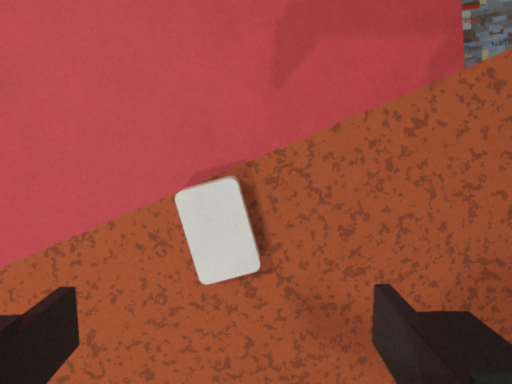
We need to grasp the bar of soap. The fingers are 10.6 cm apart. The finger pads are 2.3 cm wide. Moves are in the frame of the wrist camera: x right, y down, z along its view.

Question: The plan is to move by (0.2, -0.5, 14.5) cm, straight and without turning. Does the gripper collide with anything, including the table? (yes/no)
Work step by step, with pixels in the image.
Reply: Path of the gripper's tip: (225, 313) to (244, 243)
Height above the table: 18.5 cm to 4.1 cm
Nothing is in the way.
Answer: no

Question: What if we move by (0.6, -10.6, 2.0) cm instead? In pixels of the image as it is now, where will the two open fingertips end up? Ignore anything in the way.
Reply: (117, 44) and (370, 43)

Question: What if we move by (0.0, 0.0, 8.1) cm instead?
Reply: (147, 267) and (327, 266)

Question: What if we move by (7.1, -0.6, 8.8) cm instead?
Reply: (267, 255) and (441, 253)

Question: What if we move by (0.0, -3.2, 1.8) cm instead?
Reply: (101, 221) and (357, 219)

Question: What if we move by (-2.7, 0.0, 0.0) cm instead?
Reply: (4, 314) and (297, 312)

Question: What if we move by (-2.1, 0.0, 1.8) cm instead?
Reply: (50, 299) and (307, 297)
